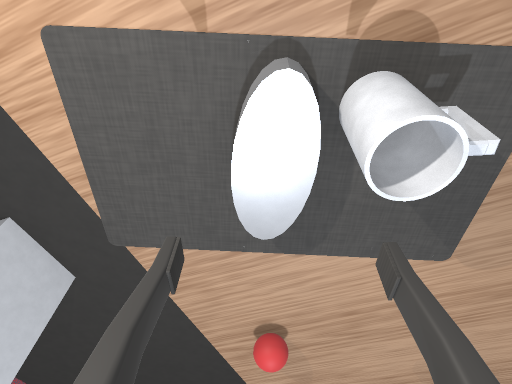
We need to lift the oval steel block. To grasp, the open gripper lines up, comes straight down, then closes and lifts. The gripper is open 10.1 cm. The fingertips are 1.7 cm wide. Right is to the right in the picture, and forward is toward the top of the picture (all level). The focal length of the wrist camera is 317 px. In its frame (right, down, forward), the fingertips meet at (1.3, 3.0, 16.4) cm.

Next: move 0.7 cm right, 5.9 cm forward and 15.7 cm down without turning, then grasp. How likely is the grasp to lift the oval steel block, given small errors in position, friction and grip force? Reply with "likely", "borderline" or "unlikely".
unlikely
